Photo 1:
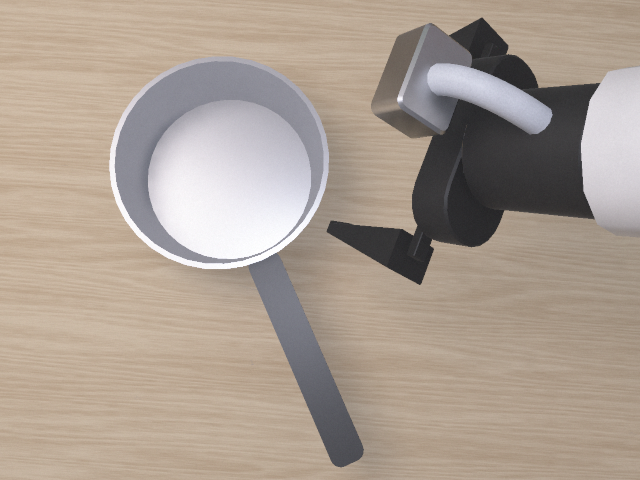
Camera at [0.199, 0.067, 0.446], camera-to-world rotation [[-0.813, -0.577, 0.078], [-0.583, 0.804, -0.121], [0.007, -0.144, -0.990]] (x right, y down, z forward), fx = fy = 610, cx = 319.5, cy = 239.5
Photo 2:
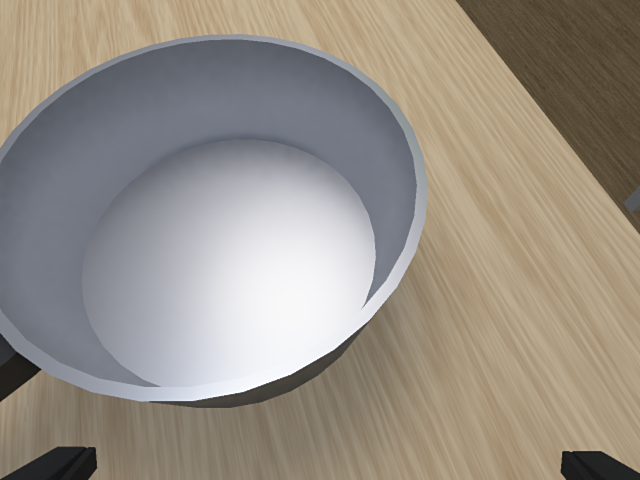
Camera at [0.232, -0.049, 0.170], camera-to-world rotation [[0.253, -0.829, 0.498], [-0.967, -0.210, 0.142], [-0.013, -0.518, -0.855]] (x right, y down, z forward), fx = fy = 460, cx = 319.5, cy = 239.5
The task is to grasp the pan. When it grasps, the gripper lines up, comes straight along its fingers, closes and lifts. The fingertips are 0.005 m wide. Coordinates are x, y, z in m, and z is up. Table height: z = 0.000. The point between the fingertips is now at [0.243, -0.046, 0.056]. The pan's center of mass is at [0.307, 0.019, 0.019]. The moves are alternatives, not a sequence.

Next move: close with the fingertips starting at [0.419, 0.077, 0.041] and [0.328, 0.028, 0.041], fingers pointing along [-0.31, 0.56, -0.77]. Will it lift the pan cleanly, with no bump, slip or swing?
No

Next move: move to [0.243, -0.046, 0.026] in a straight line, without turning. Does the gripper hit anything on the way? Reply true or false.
false

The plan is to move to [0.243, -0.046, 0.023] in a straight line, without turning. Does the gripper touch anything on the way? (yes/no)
no

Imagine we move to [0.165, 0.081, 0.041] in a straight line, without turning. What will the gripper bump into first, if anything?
The pan

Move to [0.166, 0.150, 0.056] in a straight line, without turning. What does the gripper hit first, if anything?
Nothing
